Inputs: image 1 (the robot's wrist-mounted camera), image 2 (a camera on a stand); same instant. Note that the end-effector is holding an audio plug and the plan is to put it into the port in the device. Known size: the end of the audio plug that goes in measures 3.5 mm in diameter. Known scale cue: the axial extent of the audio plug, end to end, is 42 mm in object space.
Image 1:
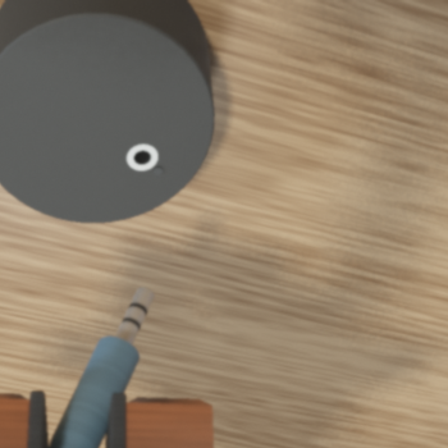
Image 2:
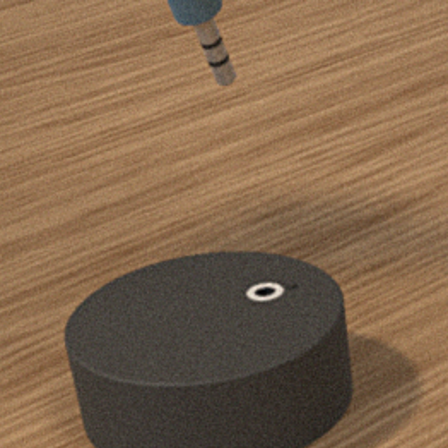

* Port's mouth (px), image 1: [142, 157]
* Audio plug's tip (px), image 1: [146, 292]
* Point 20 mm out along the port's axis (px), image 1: [143, 227]
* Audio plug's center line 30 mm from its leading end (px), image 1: [83, 425]
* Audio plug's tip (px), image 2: [227, 80]
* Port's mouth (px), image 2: [265, 291]
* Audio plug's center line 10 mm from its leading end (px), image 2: [206, 30]
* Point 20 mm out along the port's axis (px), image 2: [250, 186]
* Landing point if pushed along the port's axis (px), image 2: [256, 289]
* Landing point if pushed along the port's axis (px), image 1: [143, 150]
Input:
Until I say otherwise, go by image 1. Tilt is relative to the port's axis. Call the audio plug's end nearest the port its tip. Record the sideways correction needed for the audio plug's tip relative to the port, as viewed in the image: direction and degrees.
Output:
Left, 21°
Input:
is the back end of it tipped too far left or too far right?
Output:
left
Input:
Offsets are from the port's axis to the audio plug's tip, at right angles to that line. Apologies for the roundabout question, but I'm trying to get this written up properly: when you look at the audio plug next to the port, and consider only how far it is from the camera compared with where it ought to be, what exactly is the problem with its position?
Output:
It's too close to the camera
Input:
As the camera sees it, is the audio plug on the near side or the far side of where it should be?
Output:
the near side
